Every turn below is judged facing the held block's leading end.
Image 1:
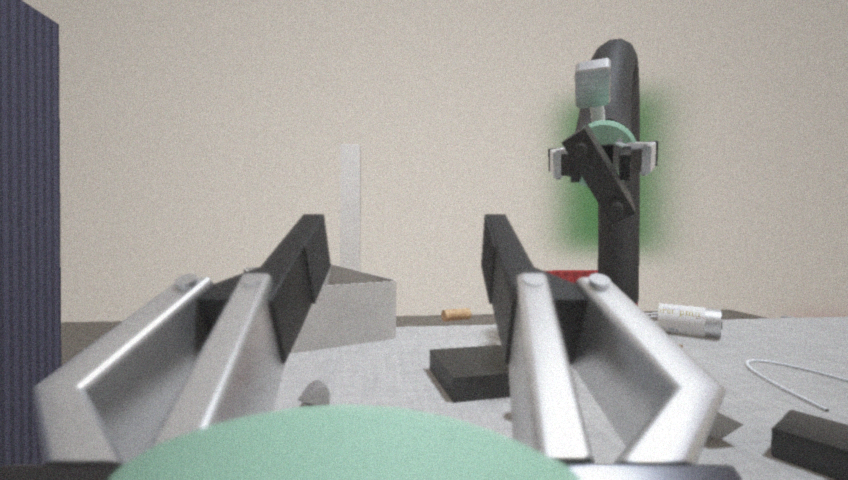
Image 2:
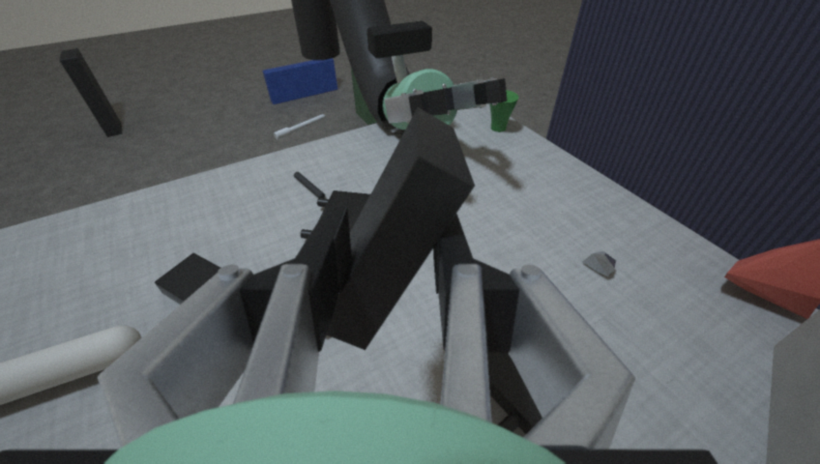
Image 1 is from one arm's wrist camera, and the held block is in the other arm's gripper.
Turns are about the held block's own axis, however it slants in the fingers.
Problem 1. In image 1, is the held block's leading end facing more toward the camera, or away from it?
Toward

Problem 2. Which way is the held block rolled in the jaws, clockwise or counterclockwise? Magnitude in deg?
29 deg counterclockwise

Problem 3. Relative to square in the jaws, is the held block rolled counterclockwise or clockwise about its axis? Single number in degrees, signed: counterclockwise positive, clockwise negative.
+29
